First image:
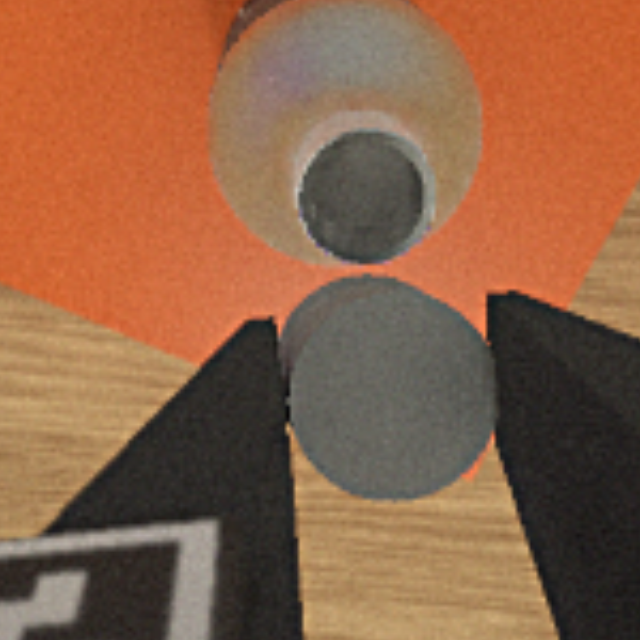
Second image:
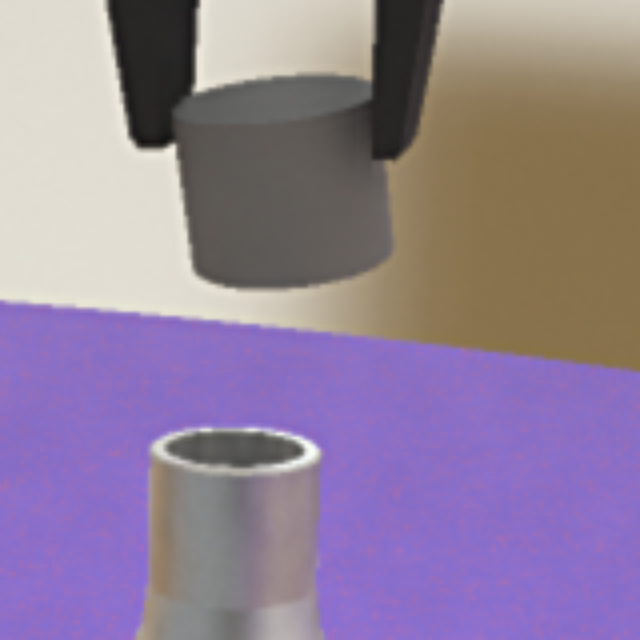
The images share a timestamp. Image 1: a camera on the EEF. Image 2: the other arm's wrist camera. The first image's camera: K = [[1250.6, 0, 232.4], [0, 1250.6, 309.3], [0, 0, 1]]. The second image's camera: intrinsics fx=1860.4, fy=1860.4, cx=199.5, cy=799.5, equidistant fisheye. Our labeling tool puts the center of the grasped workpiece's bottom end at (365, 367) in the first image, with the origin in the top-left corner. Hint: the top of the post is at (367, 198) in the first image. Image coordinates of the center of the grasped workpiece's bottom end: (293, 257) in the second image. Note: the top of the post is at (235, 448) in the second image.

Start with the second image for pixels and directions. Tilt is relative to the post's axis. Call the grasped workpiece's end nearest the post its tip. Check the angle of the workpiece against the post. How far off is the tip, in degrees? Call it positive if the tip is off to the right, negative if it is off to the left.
+8.0°

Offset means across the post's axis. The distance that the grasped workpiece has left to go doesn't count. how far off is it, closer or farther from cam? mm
farther, 16 mm

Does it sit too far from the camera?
Yes.

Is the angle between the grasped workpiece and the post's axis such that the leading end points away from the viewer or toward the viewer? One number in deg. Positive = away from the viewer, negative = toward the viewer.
8.6

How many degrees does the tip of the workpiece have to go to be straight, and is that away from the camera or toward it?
8.6°, toward the camera
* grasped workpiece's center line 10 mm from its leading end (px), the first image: (380, 383)
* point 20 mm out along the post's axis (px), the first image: (380, 237)
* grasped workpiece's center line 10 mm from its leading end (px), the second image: (283, 172)
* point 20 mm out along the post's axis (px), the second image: (239, 263)
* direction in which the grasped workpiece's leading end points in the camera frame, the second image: [0.13, 0.82, 0.56]
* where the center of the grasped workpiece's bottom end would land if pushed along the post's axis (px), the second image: (288, 414)
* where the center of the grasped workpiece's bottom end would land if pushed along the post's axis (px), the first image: (354, 319)
